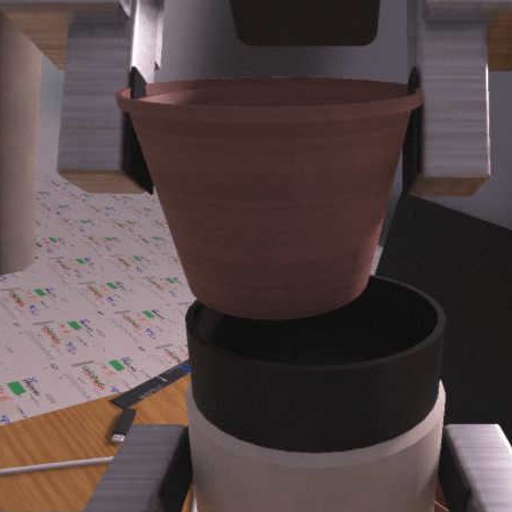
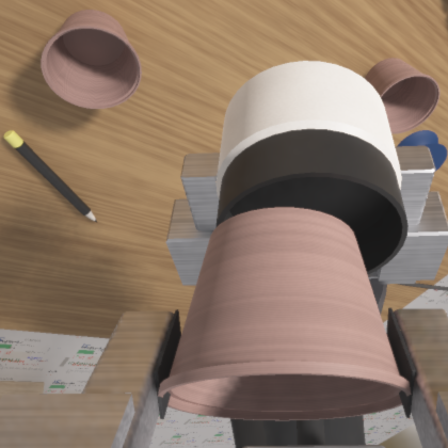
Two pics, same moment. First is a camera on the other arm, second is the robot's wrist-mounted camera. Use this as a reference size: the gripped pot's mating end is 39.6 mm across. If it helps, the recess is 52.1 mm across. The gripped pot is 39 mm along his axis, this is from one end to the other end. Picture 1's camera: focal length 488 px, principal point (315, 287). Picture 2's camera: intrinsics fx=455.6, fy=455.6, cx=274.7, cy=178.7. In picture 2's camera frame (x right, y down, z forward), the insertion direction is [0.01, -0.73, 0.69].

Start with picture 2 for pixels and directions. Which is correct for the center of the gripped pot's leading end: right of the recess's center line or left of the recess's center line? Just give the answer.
Left

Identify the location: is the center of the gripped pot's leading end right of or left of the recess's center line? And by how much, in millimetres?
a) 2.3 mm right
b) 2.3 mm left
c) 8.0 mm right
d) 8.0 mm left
d

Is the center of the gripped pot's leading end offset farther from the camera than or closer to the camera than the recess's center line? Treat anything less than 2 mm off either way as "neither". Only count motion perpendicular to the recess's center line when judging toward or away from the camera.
Closer

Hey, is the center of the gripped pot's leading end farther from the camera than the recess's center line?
No

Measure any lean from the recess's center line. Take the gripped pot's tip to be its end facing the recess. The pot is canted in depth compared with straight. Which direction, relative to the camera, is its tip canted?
Toward the camera

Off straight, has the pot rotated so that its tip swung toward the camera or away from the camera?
Toward the camera
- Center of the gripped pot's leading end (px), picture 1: (279, 274)
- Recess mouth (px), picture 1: (315, 307)
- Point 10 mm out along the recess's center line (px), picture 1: (315, 263)
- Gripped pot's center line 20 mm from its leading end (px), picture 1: (276, 186)
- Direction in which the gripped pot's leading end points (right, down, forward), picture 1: [0.00, 0.89, 0.46]
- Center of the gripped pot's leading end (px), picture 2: (282, 245)
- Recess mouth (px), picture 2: (310, 238)
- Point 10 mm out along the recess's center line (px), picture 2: (312, 268)
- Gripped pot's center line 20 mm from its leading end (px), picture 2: (283, 318)
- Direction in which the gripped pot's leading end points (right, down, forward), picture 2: [0.00, -0.81, 0.58]
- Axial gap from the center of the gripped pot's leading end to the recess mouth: 6.0 mm
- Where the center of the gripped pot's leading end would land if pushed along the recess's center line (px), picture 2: (282, 228)
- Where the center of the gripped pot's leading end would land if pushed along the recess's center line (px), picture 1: (280, 298)

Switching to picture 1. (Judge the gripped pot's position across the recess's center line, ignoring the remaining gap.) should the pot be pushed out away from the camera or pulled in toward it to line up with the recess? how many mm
pulled in toward the camera, 5.7 mm

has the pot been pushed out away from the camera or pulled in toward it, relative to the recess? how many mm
pushed out away from the camera, 5.7 mm
